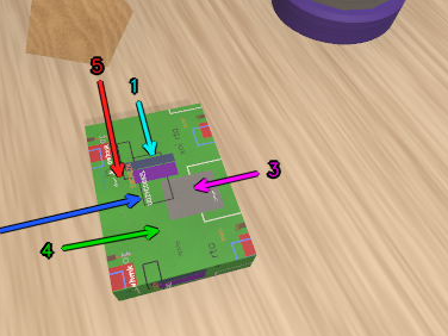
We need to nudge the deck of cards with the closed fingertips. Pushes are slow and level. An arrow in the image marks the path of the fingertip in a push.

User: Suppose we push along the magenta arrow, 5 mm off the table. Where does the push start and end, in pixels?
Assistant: From [256, 173] to [196, 187]

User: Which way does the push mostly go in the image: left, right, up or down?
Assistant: left

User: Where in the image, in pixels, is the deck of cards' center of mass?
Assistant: [163, 193]

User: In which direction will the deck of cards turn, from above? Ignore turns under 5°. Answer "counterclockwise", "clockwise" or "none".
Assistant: none
